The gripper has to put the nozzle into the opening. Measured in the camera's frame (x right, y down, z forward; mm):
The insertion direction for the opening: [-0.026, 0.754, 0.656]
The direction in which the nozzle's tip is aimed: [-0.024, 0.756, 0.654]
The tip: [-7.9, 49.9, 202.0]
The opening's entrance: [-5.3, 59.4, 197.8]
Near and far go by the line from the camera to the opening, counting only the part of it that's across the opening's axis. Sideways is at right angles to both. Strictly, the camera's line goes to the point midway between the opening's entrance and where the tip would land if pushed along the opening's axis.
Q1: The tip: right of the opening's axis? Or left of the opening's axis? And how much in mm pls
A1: left, 3 mm
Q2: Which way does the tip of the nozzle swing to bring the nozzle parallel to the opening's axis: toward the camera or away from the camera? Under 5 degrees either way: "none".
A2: none
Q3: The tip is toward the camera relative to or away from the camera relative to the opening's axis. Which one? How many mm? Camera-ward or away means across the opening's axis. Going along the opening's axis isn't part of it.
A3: away, 9 mm
